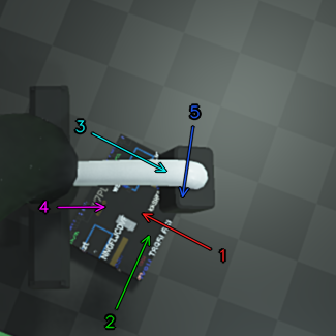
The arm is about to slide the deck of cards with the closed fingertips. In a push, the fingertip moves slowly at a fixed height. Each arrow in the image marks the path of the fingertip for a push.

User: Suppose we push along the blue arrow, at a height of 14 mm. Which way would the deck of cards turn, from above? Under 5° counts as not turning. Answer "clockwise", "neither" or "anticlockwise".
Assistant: clockwise

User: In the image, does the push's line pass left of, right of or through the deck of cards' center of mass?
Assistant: Right of it

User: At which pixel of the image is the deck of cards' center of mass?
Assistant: (130, 208)
